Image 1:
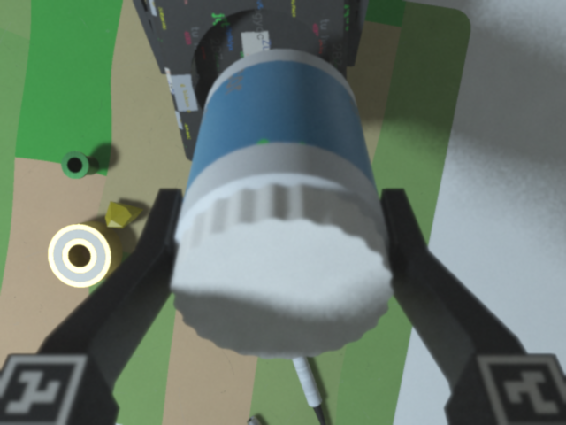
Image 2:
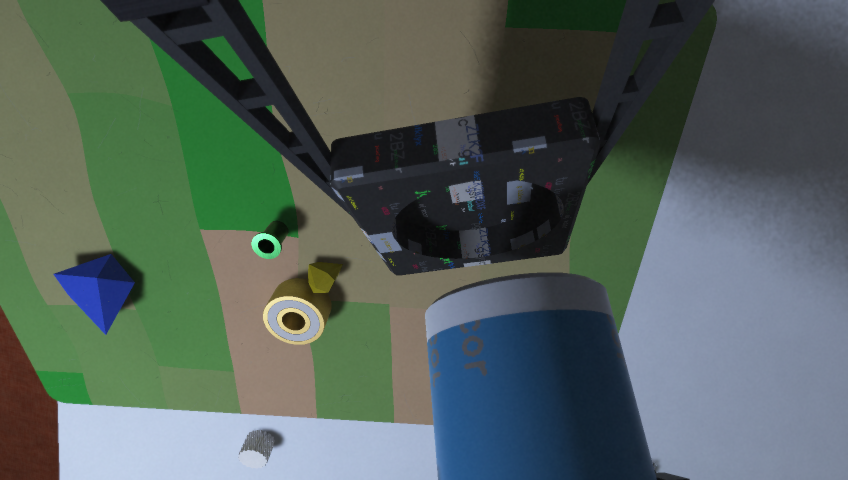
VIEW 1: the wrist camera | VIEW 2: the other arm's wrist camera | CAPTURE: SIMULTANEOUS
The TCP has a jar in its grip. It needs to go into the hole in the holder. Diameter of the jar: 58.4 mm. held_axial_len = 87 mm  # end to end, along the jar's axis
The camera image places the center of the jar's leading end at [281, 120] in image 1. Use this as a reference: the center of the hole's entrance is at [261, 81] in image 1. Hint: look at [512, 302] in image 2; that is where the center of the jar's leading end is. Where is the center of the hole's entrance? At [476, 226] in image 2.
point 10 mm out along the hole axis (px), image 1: [260, 92]
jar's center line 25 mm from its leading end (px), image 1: [281, 158]
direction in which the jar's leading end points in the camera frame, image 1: [0.00, -0.67, 0.74]
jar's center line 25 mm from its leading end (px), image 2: [525, 380]
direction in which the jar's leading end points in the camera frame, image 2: [-0.08, -0.90, 0.42]
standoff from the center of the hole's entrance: 28.2 mm
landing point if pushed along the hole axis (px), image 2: [500, 225]
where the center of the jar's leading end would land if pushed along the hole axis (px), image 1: [281, 86]
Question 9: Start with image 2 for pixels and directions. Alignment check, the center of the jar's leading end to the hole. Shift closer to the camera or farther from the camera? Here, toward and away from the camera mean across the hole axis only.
closer
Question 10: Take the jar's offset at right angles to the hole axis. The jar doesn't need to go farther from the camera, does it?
No, it doesn't.
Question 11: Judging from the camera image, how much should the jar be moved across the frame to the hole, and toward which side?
8.2 mm toward the left
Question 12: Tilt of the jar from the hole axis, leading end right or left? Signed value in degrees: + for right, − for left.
-0.2
